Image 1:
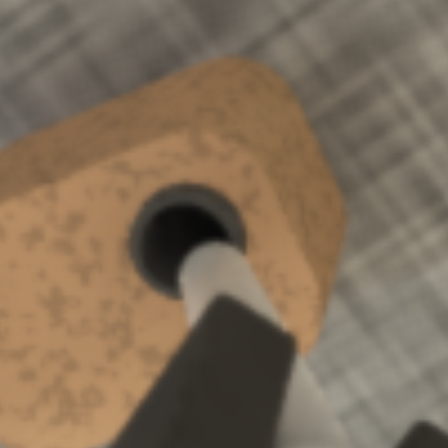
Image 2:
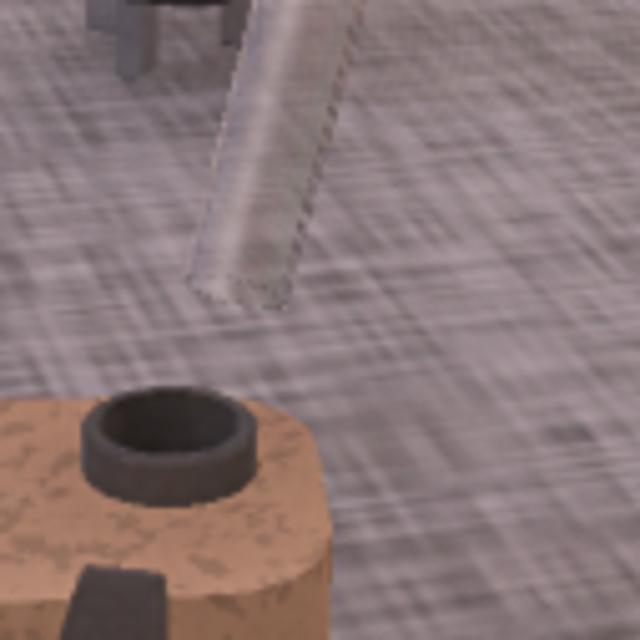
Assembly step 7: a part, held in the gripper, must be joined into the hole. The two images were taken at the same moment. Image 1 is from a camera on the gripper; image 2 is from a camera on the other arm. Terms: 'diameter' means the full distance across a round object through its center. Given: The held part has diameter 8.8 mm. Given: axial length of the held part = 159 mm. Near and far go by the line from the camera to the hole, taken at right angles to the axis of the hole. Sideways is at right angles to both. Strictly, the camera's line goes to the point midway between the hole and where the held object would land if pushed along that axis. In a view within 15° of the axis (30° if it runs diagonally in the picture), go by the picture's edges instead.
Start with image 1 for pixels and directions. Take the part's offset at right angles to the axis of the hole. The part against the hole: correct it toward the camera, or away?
away
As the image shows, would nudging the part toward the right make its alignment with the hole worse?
Yes
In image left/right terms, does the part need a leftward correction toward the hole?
Yes
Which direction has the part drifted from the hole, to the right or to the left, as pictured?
It has drifted to the right.
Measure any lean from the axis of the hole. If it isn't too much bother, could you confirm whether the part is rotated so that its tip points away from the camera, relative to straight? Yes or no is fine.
Yes
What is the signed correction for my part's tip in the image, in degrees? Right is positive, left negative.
3°
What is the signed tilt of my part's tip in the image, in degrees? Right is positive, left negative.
-3°
